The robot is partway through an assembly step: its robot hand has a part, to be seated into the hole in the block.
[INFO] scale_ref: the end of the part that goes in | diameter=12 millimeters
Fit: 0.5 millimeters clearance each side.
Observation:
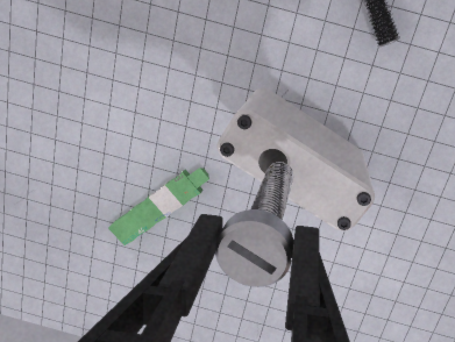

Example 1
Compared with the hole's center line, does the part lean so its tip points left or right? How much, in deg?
1° right
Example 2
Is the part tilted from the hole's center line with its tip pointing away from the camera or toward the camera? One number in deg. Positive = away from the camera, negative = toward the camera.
-3
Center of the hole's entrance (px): (273, 162)
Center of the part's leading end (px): (280, 174)
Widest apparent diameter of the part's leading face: 27 px
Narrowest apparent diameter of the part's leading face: 24 px
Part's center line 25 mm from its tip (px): (271, 201)
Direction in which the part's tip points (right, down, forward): [0.13, -0.35, 0.93]
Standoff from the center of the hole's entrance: 7.8 mm
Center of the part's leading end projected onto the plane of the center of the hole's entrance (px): (282, 167)
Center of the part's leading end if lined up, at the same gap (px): (270, 168)
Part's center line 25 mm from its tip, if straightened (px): (273, 199)
